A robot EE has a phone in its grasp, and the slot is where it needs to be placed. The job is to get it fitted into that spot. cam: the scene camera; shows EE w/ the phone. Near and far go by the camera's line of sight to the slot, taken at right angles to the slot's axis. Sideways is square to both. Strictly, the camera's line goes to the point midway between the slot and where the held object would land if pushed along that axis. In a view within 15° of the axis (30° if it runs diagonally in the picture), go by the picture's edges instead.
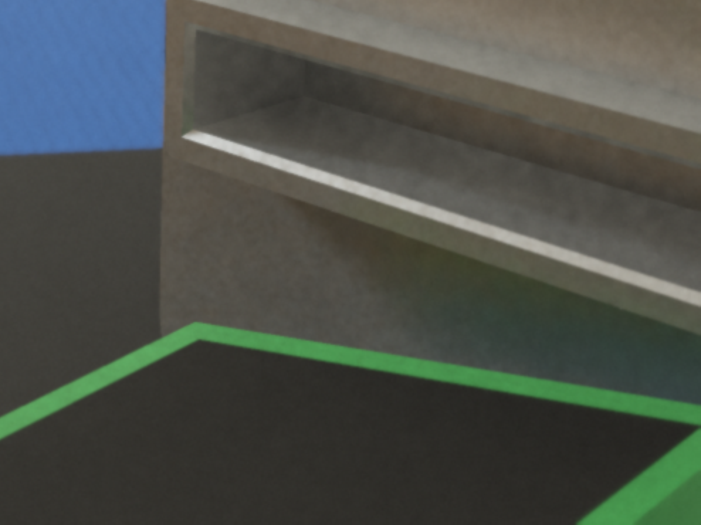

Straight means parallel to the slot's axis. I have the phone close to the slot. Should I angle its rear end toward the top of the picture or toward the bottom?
Top

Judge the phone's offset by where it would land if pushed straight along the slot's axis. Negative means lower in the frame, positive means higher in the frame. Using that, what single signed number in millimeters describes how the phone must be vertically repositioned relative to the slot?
+21.6 mm

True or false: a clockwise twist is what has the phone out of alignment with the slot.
False

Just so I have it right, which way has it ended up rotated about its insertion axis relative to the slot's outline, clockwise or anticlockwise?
Anticlockwise

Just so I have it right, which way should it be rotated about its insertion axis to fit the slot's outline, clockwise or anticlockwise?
Clockwise

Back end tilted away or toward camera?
toward
